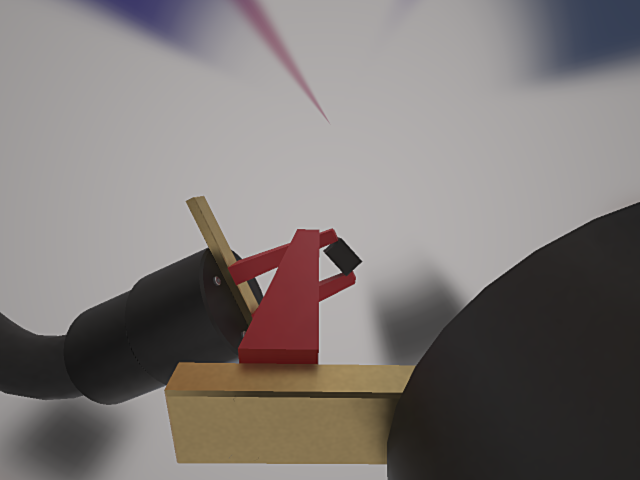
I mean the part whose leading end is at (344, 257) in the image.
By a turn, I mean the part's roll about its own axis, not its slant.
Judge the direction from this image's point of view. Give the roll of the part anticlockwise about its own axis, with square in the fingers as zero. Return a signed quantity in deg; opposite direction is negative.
+17.5
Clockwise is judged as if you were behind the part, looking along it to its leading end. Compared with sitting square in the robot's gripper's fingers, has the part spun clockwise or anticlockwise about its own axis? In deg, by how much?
Clockwise, 17.5 degrees
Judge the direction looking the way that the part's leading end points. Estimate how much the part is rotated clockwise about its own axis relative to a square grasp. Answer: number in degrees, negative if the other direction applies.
+17.5
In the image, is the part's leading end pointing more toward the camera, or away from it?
Toward
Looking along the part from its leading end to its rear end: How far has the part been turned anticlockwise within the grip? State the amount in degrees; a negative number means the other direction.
+17.5
